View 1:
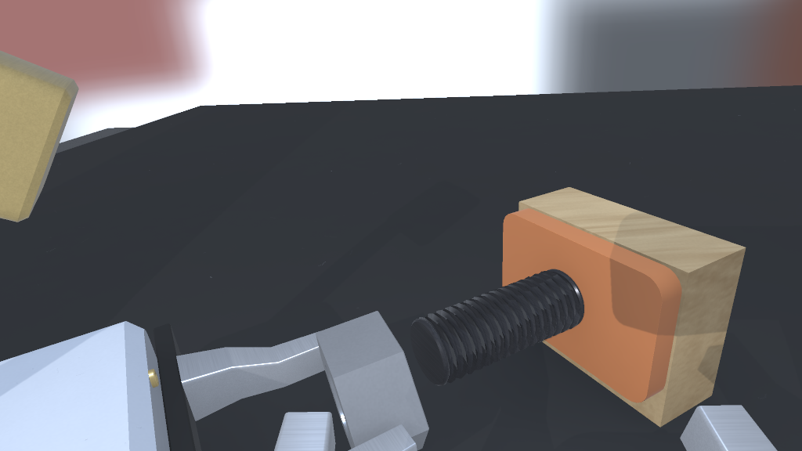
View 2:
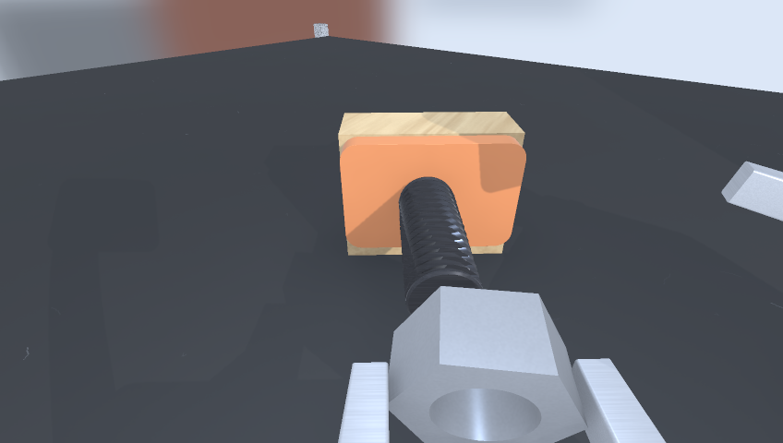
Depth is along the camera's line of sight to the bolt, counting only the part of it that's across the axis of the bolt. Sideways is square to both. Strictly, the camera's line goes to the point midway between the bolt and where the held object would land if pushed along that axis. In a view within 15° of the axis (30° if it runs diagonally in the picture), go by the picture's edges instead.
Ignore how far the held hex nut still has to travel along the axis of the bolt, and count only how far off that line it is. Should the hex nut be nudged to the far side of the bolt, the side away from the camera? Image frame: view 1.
Yes
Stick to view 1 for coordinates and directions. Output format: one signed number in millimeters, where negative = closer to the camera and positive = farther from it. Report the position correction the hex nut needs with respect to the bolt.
5.3
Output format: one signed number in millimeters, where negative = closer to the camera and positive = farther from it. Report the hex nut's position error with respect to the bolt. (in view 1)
-5.3
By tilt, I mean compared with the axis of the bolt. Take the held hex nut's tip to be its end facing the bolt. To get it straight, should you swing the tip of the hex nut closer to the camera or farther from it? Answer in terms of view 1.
farther
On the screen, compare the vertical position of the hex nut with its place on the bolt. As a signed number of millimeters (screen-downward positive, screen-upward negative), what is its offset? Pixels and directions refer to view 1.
+4.3 mm
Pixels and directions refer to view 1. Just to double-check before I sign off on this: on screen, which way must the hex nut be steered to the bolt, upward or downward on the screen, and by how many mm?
Upward, 4.3 mm
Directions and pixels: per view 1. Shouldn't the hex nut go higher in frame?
Yes
